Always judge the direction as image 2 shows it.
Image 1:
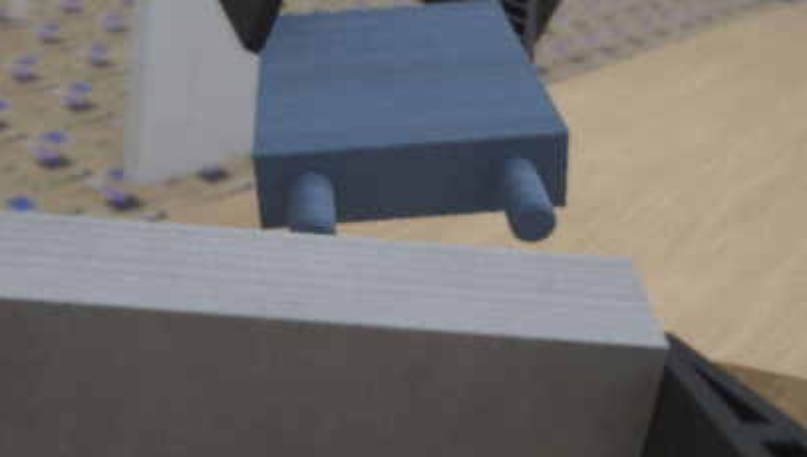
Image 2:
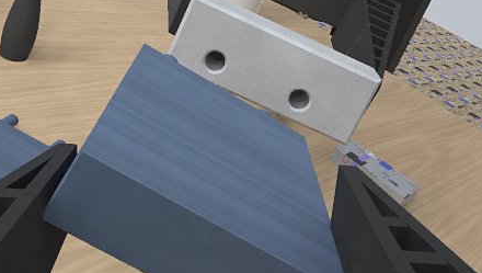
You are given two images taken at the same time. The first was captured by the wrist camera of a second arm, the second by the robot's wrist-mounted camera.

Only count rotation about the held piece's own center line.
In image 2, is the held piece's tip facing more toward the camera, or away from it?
Away
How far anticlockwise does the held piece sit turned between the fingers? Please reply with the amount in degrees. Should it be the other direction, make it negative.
-27
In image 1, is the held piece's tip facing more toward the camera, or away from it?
Toward
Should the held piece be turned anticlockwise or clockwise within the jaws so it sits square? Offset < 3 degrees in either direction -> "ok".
Anticlockwise
